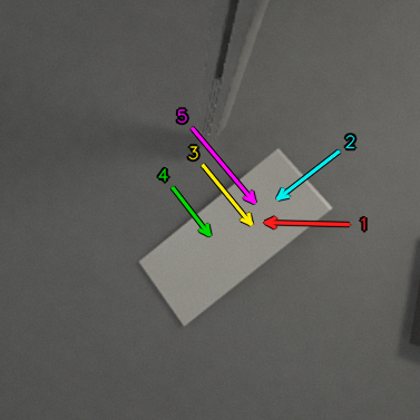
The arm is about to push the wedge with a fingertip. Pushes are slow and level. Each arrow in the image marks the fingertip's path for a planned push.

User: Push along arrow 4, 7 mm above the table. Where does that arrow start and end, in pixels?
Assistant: From [173, 188] to [209, 234]

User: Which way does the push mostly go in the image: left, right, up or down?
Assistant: down

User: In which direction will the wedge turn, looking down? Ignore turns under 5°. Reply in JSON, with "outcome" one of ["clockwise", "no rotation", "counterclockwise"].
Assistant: {"outcome": "counterclockwise"}
